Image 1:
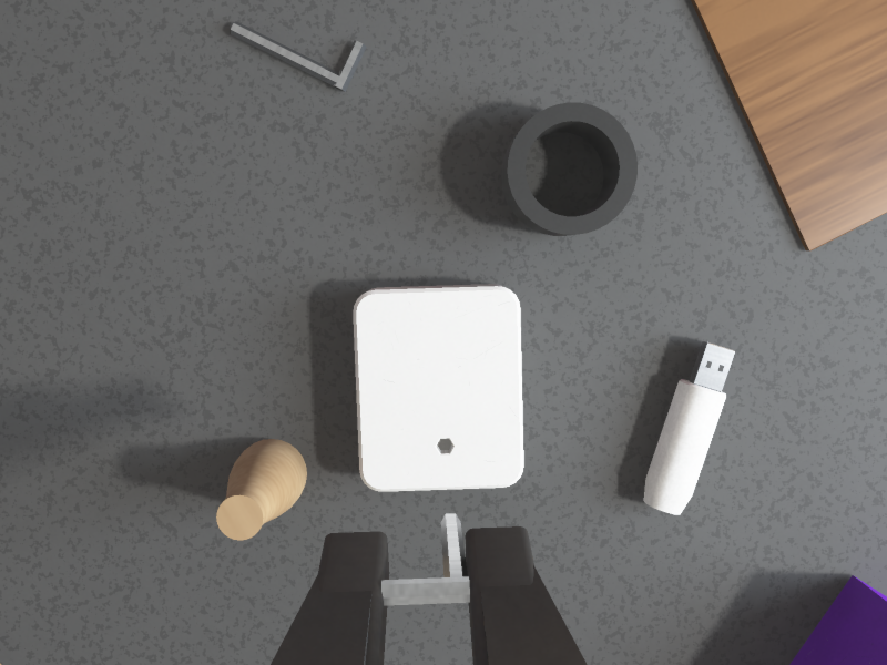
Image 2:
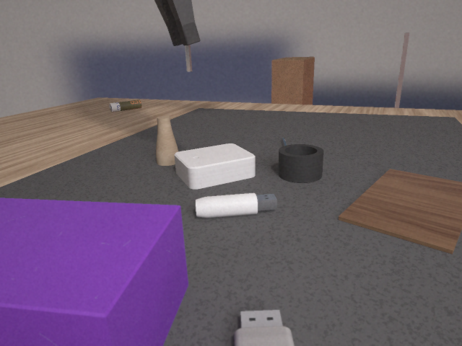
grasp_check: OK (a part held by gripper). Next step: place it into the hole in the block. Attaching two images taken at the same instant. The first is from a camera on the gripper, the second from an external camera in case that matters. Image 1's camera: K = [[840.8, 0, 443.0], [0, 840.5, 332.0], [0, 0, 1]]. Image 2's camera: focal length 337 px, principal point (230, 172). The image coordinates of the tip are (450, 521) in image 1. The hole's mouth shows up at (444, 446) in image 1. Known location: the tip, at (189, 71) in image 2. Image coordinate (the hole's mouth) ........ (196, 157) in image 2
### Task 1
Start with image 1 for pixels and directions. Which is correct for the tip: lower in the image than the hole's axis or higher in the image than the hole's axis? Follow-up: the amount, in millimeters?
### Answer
0 mm
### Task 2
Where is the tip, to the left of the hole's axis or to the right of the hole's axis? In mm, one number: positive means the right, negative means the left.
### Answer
0
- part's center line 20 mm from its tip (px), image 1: (454, 559)
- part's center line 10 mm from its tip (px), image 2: (188, 56)
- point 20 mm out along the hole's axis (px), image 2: (194, 131)
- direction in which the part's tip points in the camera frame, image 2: [0.03, 0.93, 0.36]
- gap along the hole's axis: 63 mm
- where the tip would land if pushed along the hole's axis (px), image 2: (196, 157)
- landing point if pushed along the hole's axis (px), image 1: (445, 445)
